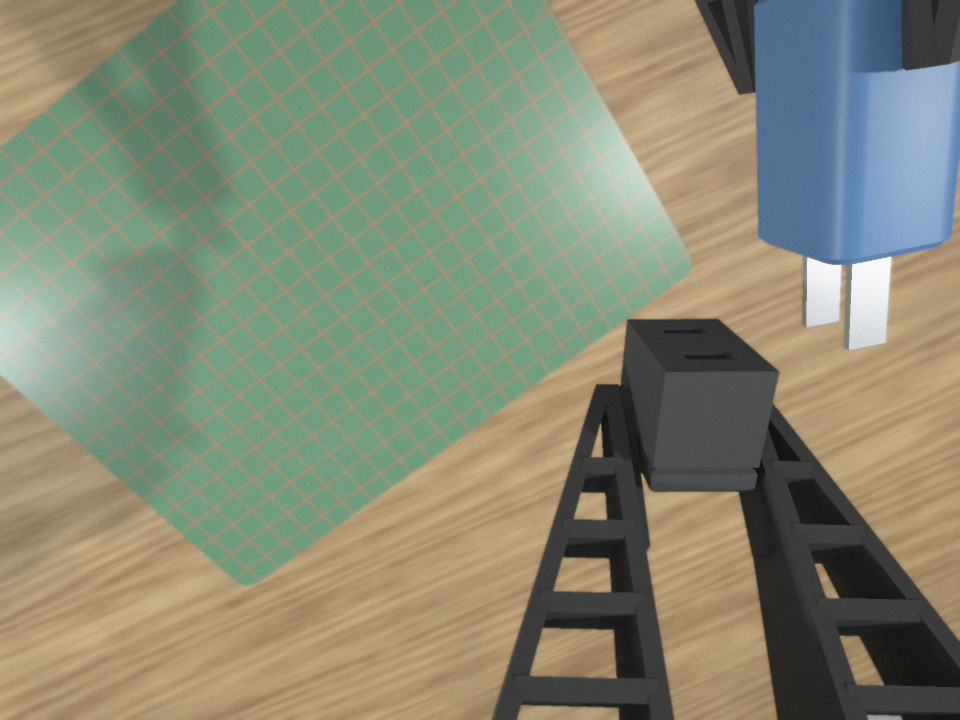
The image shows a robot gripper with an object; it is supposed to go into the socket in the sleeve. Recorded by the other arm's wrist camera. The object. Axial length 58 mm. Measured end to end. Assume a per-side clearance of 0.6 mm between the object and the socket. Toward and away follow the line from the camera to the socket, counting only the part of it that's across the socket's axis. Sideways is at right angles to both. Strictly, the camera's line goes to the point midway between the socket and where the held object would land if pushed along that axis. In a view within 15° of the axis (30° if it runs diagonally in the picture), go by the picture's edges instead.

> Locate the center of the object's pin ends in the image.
[841, 335]
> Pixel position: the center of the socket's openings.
[694, 342]
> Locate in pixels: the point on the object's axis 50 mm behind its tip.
[851, 30]
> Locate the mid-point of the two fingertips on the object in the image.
[836, 78]
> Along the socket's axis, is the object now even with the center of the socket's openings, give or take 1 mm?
yes
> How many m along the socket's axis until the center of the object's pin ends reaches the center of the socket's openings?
0.0008 m
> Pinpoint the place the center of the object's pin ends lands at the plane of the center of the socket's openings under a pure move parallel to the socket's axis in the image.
[839, 339]
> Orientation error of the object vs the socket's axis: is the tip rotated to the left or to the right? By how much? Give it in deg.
right, 10°
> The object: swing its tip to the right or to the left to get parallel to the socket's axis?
left
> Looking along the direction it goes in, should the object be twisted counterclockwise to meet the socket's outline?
No.
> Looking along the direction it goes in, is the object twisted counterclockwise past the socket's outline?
Yes.
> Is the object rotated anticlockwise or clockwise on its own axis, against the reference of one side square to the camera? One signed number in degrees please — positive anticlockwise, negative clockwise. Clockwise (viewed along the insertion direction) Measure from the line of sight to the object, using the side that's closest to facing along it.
33
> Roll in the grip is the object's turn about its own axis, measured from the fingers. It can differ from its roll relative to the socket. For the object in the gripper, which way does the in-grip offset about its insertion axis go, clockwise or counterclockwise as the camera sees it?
clockwise
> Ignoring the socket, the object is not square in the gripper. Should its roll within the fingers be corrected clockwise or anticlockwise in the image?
Anticlockwise
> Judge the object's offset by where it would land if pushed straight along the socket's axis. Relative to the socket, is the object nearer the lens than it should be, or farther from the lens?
Farther
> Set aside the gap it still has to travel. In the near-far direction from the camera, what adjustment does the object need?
Move it nearer the camera.
